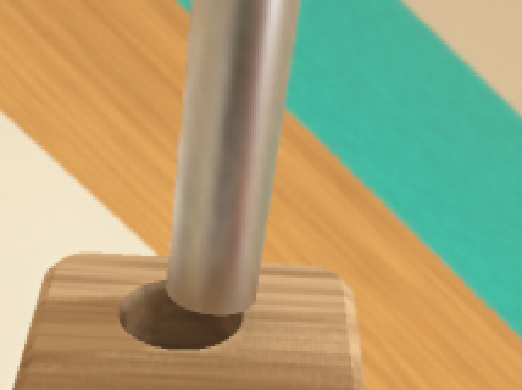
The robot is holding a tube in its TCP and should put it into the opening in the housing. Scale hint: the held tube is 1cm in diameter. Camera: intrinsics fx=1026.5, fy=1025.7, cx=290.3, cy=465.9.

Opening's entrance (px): (180, 313)
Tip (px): (211, 292)
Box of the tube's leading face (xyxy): [166, 270, 255, 315]
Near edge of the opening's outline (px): (179, 350)
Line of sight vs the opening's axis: 56 degrees
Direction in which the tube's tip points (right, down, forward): [-0.15, 0.78, 0.61]
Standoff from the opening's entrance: 3 mm
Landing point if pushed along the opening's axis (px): (210, 314)
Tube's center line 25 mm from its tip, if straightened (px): (220, 68)
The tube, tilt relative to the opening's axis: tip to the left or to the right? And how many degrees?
Left, 4 degrees
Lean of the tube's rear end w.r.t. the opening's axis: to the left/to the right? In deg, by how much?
Right, 4 degrees
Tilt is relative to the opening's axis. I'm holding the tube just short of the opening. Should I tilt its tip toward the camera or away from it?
Away from the camera.
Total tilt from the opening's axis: 6 degrees
